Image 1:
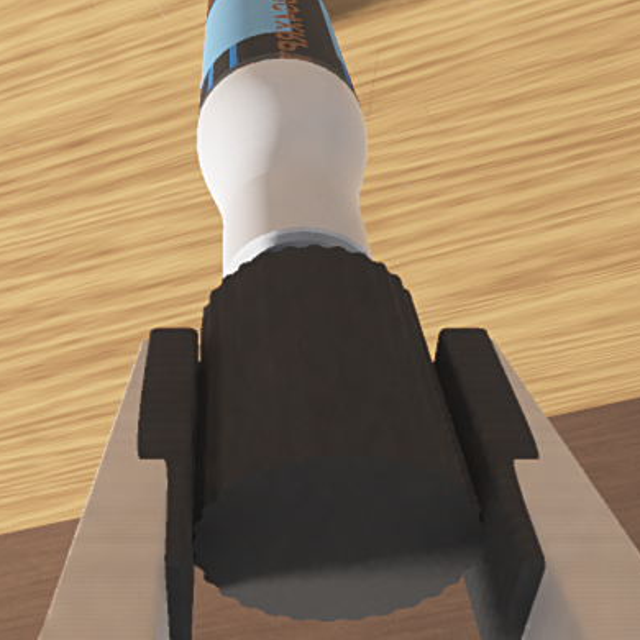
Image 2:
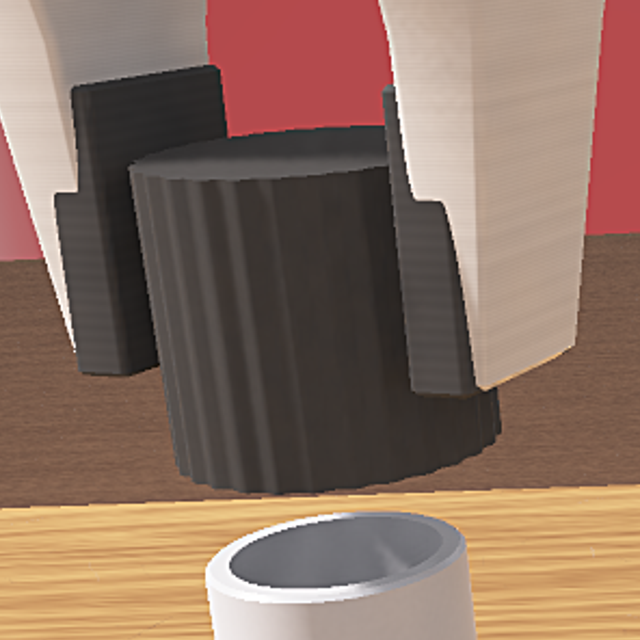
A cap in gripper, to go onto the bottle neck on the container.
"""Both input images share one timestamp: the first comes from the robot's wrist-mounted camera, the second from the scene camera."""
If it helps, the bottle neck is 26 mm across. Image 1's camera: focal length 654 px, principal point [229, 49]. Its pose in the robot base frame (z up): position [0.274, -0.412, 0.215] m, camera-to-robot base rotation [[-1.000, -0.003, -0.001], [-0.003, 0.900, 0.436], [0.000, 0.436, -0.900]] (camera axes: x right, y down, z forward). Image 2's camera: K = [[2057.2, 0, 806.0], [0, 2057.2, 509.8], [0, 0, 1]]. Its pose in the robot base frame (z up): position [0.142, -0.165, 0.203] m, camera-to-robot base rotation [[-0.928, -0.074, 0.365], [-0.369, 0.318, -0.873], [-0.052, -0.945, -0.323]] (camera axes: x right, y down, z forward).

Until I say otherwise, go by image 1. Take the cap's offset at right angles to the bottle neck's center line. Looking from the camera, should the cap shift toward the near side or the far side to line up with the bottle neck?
Far side
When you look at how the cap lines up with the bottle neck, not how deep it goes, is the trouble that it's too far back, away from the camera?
No
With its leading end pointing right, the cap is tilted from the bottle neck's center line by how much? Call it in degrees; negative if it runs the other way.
0
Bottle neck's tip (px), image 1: [300, 289]
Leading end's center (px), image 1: [307, 326]
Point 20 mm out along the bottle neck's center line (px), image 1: [314, 398]
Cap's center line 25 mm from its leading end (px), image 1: [331, 502]
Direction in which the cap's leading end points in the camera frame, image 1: [0.00, -0.44, 0.90]
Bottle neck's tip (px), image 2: [336, 551]
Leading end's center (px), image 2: [341, 443]
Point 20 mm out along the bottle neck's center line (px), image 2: [310, 360]
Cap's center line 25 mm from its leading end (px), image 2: [309, 197]
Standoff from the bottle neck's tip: 10 mm
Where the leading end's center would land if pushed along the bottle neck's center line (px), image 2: [354, 540]
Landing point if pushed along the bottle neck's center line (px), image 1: [301, 274]
